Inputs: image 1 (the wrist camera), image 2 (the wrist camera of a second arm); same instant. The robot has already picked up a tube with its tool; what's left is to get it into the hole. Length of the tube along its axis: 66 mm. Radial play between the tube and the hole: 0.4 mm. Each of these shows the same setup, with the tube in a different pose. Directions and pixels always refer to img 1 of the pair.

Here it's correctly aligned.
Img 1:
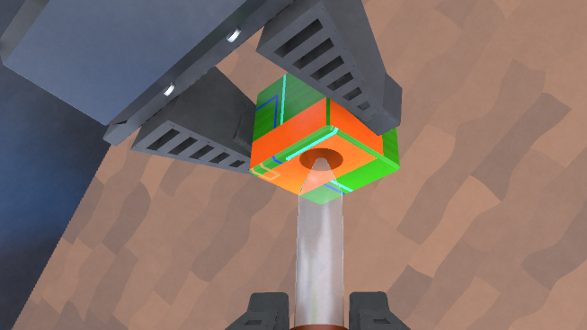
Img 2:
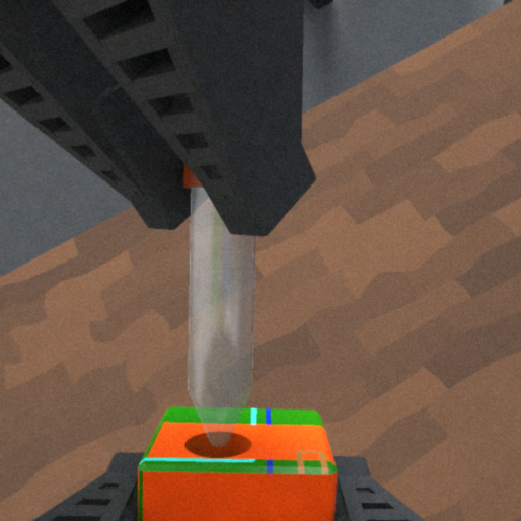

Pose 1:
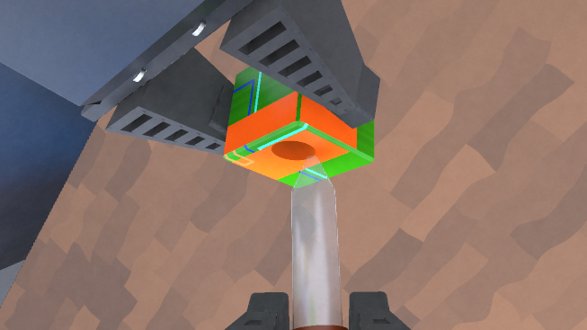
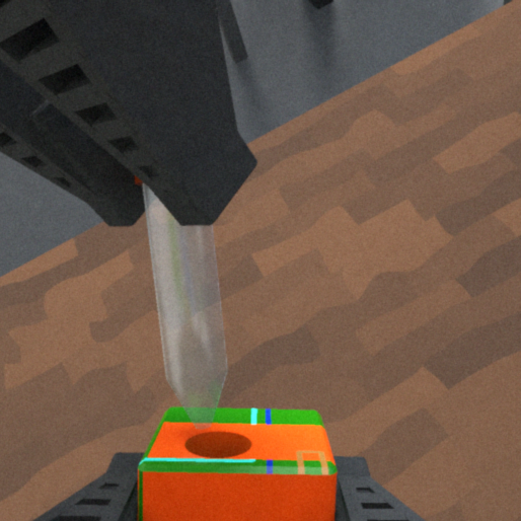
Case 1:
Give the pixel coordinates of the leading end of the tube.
(312, 158)

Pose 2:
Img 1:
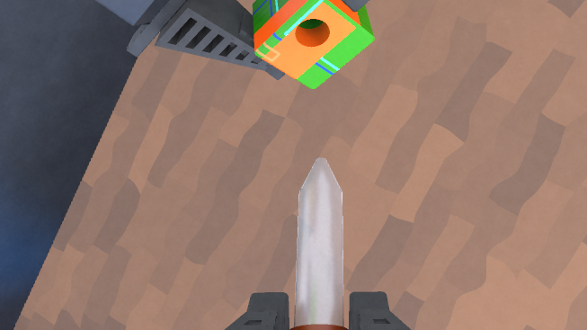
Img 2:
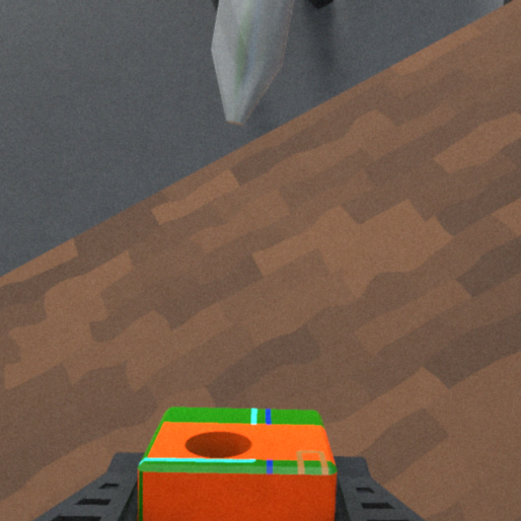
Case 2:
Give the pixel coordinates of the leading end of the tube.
(321, 160)

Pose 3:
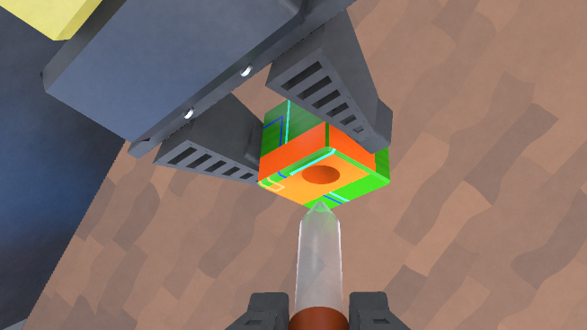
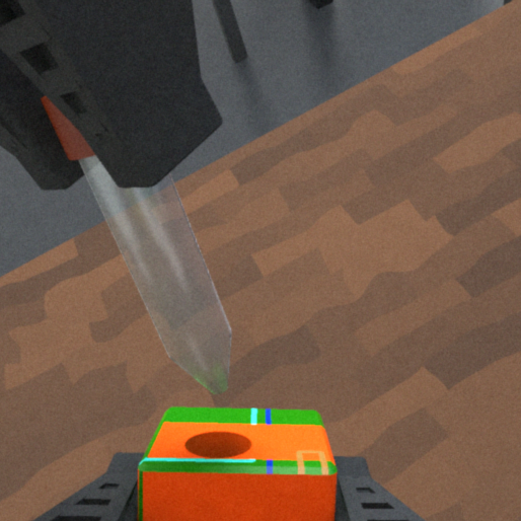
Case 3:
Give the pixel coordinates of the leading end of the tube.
(320, 204)
